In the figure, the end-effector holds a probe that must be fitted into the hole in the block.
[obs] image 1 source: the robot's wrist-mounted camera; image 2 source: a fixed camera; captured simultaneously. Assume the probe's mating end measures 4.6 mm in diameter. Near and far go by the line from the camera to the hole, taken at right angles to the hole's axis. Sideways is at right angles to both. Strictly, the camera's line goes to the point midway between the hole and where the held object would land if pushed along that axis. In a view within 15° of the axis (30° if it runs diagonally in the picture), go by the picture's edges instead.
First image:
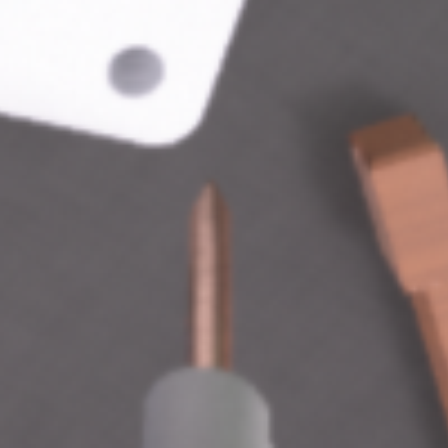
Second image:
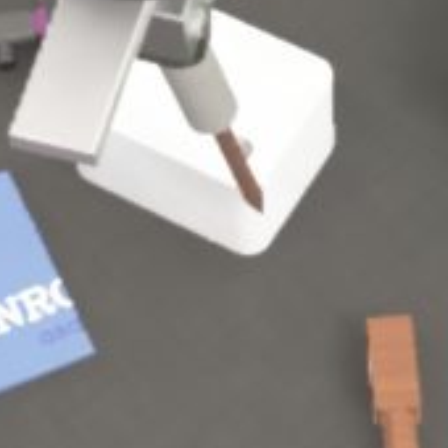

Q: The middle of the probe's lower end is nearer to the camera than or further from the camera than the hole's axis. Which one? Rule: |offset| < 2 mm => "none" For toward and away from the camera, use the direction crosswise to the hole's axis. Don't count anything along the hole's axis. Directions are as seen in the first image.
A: Further
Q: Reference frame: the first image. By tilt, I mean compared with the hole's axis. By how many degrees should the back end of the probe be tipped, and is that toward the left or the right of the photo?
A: 13°, toward the right.
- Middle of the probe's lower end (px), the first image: (211, 181)
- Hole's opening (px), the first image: (135, 72)
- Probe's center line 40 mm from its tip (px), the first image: (206, 415)
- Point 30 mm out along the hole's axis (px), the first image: (188, 211)
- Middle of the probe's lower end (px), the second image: (262, 213)
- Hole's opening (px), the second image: (237, 149)
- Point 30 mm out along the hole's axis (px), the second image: (232, 71)
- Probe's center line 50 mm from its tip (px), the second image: (199, 84)
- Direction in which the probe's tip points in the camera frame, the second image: [0.25, 0.59, 0.77]
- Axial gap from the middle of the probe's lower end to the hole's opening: 0 mm
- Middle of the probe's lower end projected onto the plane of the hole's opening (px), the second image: (262, 213)
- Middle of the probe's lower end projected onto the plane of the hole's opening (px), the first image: (211, 180)
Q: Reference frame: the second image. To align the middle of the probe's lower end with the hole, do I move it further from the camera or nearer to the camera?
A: Further
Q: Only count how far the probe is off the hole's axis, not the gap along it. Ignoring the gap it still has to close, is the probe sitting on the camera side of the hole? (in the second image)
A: Yes
